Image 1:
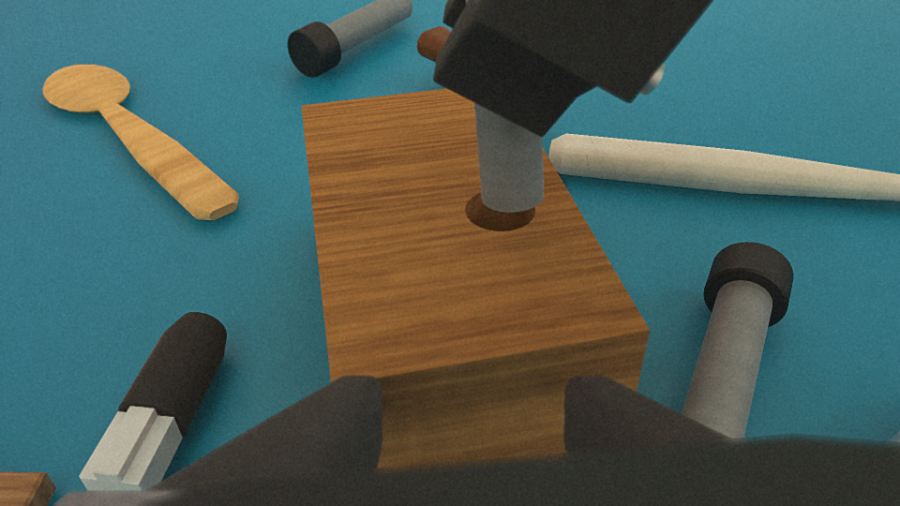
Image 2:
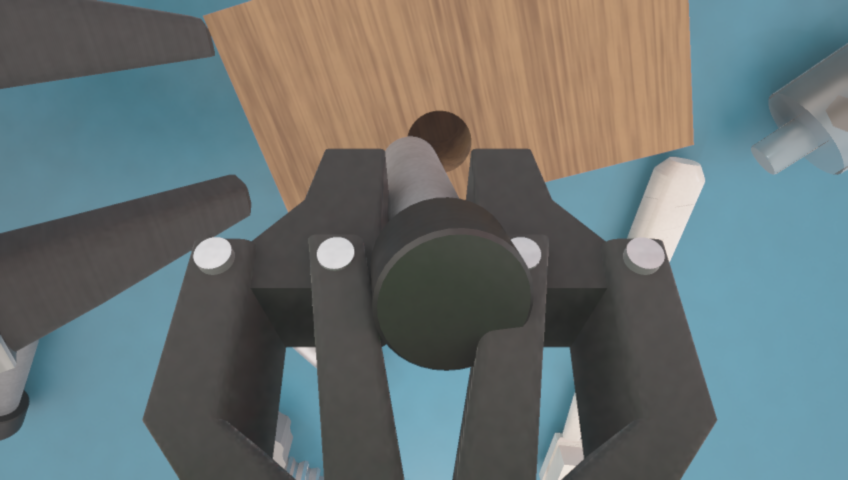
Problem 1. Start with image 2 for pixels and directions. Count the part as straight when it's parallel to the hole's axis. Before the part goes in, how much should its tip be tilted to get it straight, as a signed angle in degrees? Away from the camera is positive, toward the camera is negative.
-4°
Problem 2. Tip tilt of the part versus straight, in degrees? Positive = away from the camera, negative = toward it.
+4°
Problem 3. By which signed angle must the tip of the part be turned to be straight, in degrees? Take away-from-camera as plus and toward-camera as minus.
-4°
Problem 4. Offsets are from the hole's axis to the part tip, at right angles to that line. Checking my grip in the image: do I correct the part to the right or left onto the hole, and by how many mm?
Right, 6.4 mm
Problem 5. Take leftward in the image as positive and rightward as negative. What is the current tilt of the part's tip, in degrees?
6°
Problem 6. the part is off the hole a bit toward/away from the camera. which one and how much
away, 2.0 mm
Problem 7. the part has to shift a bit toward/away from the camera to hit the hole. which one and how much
toward, 2.0 mm
